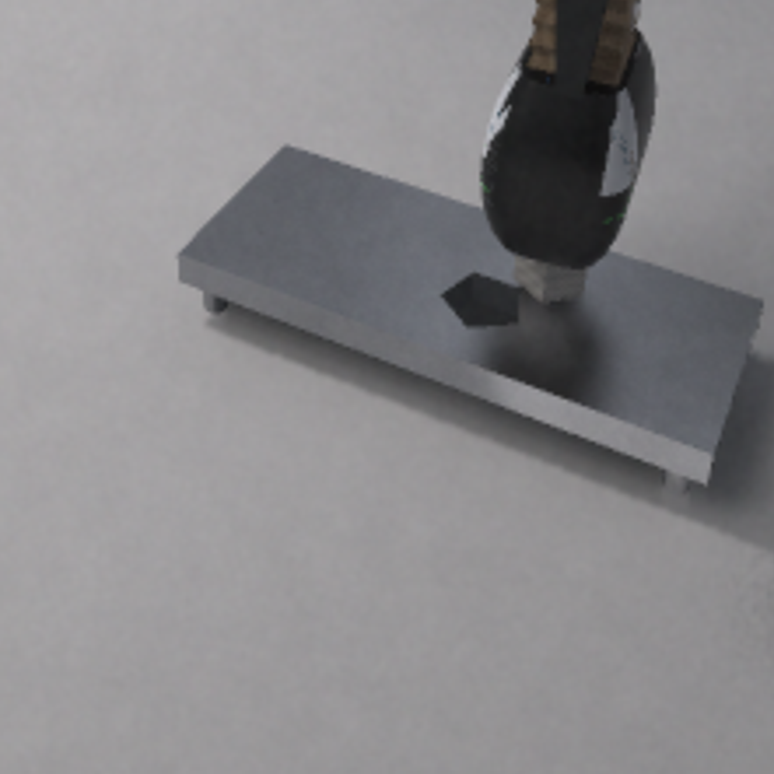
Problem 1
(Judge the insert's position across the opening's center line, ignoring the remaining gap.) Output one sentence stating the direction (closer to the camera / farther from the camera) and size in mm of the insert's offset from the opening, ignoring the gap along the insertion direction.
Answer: The insert is 8 mm farther from the camera.

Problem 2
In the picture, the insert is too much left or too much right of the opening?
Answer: Too much right
